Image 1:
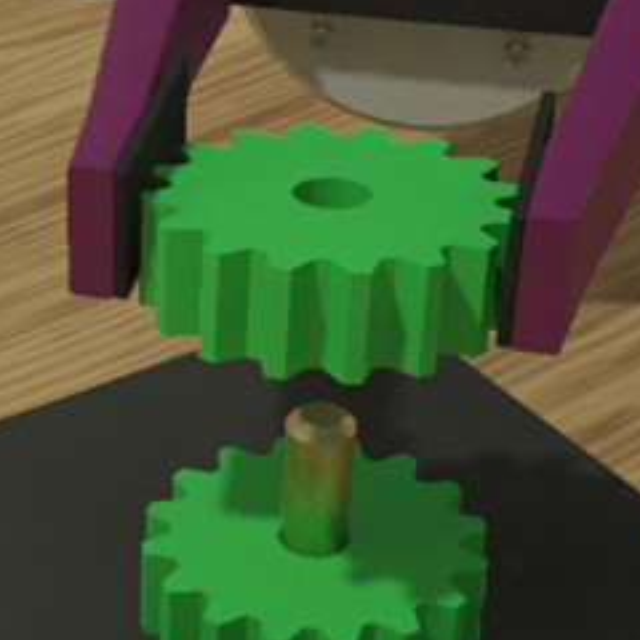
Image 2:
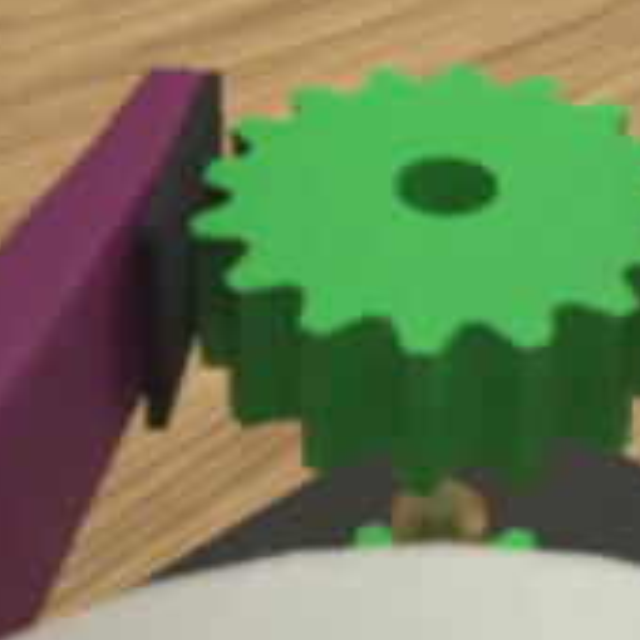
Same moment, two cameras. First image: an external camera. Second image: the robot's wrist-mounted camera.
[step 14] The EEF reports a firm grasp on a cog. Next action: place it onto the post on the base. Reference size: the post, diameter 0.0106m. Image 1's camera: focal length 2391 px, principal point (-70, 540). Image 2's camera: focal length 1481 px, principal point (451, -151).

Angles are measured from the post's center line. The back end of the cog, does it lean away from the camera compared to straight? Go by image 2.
No

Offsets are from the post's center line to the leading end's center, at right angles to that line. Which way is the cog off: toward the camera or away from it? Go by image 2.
Away from the camera, 2.2 mm.

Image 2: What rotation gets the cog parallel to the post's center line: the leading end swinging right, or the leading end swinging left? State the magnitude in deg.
0 deg
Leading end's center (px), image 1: (324, 298)
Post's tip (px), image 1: (321, 414)
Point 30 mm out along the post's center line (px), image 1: (331, 242)
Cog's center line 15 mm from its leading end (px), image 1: (331, 201)
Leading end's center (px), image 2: (443, 312)
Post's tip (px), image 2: (439, 498)
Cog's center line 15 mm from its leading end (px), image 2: (445, 195)
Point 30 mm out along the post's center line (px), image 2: (441, 256)
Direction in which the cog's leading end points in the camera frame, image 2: [-0.02, 0.94, 0.35]
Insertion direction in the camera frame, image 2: [-0.01, 0.97, 0.23]
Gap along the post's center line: 22.0 mm
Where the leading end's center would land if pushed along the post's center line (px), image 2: (441, 486)
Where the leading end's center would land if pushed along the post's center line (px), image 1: (317, 422)
